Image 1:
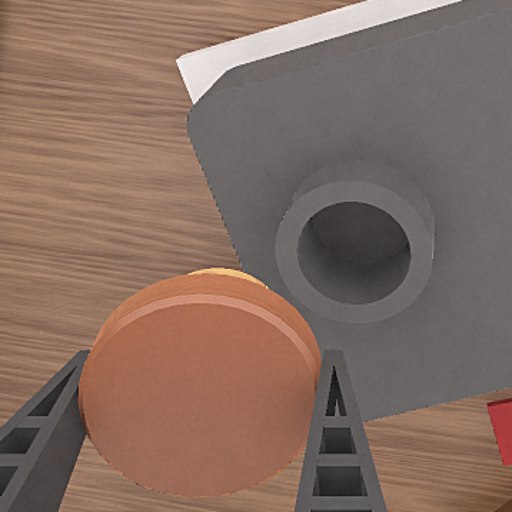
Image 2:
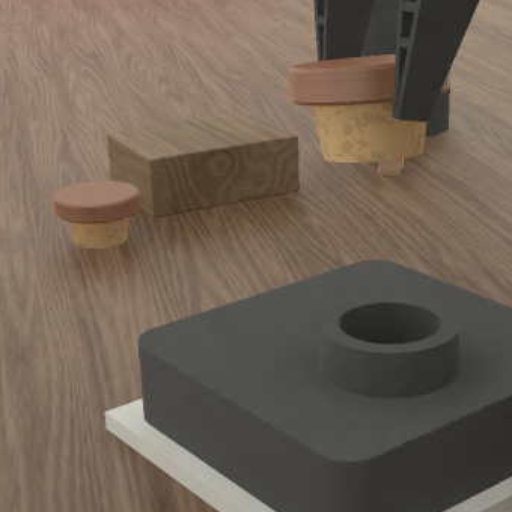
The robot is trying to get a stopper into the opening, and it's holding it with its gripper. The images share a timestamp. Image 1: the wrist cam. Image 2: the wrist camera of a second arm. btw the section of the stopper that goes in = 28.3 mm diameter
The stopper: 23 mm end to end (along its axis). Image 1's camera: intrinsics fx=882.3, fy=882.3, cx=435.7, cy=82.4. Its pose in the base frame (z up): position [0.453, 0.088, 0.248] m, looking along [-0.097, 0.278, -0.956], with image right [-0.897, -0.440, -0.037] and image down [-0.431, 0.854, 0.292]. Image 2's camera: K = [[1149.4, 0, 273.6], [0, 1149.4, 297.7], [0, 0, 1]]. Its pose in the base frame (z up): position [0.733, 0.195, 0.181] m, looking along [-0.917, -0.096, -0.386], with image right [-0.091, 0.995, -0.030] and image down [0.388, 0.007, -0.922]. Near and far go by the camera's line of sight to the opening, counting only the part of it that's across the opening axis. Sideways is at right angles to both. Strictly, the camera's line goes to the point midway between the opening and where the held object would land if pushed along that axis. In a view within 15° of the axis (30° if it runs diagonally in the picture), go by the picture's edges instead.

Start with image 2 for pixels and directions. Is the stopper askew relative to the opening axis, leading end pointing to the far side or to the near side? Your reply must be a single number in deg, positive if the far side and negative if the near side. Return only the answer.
-8
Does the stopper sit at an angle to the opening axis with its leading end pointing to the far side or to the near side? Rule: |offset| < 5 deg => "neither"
Near side
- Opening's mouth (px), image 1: [353, 254]
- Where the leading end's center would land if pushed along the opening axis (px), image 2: [373, 356]
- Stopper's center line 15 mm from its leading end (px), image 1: [207, 374]
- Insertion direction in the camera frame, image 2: [0.03, 0.92, 0.39]
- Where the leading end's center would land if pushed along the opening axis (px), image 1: [279, 202]
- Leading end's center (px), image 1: [218, 326]
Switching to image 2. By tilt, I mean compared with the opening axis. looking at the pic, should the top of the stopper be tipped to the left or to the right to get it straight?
right
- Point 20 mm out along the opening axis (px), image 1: [343, 295]
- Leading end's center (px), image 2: [373, 154]
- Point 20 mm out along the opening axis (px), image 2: [390, 257]
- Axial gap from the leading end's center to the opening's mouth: 55.9 mm
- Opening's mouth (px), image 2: [389, 322]
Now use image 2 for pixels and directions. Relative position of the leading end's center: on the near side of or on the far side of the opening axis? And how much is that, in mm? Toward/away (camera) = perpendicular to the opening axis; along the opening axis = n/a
Near side, 22.7 mm
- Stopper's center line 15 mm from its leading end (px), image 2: [369, 93]
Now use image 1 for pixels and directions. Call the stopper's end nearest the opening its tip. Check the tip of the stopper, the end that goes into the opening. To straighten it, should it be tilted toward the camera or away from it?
Toward the camera
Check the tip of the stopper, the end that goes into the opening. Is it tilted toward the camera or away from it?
Away from it
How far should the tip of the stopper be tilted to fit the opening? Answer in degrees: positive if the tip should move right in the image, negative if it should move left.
+8°
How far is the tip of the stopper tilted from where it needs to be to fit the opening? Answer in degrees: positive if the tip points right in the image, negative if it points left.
-8°
